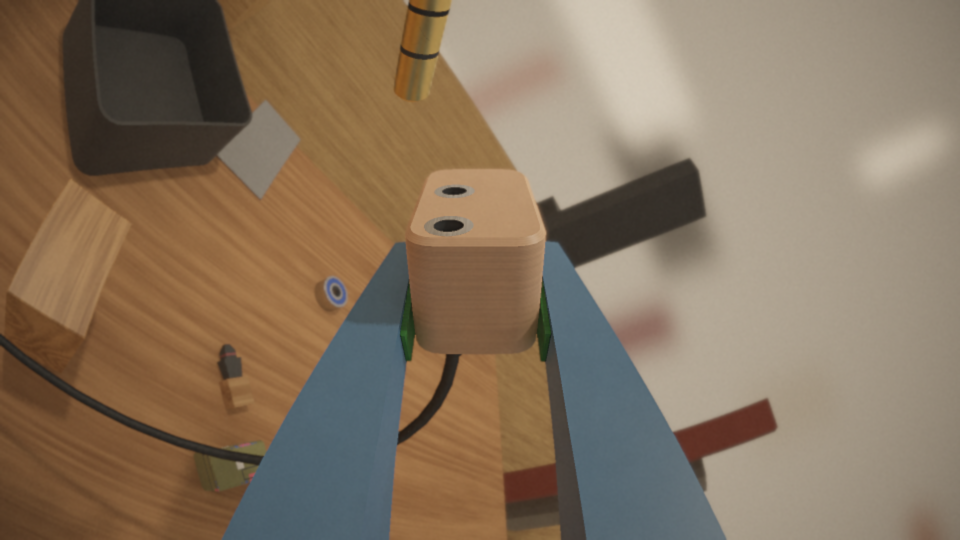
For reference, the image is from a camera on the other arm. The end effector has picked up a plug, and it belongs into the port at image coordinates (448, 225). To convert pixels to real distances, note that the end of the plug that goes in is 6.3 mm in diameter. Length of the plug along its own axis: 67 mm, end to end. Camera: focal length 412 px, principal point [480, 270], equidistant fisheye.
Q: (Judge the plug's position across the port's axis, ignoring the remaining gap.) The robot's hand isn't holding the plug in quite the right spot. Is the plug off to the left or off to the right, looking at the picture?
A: It's off to the left.
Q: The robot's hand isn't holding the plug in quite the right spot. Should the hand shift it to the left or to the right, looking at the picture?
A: It should shift it to the right.
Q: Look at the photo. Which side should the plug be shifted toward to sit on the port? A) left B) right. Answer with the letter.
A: B
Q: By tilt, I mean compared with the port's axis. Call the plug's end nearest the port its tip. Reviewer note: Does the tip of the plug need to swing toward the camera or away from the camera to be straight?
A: The tip needs to swing 27° toward the camera.
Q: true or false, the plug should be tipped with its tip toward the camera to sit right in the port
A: true
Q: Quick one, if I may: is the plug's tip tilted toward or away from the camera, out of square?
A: Away
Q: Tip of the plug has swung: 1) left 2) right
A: 1
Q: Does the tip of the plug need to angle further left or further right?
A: Further right
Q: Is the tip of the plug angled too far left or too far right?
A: Too far left
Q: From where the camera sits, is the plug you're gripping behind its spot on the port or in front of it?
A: In front
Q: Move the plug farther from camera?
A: Yes
